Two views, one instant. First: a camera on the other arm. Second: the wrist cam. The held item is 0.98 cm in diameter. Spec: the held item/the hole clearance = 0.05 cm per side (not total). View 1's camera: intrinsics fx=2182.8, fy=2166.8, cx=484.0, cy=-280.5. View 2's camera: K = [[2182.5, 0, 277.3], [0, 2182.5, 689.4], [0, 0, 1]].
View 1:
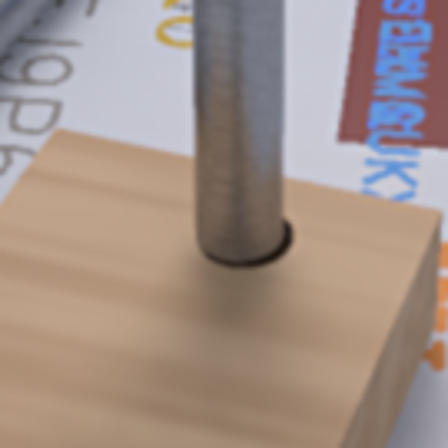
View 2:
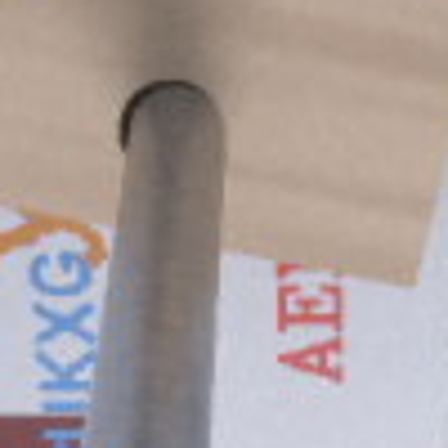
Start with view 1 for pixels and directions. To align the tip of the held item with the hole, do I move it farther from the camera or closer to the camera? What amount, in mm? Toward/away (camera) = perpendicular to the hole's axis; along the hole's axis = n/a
0.2 mm closer

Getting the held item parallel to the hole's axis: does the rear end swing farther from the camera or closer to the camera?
closer

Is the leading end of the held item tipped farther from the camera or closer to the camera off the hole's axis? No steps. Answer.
closer

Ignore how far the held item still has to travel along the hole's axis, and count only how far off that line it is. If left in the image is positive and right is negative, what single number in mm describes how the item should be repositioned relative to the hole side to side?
-0.7 mm

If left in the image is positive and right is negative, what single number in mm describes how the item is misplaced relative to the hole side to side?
+0.7 mm
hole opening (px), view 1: (245, 236)
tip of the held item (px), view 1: (239, 232)
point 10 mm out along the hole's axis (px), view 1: (245, 165)
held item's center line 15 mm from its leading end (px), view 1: (239, 122)
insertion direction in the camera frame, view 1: [-0.05, 0.89, 0.45]
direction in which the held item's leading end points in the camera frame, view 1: [-0.05, 0.90, 0.42]
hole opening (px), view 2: (171, 132)
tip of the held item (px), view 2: (178, 134)
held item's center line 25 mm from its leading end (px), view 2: (168, 233)
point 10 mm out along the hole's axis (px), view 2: (166, 166)
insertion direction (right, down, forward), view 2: [0.01, -0.54, 0.84]
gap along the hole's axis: 0.3 mm
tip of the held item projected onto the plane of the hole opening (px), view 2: (178, 133)
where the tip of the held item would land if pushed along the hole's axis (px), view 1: (239, 235)
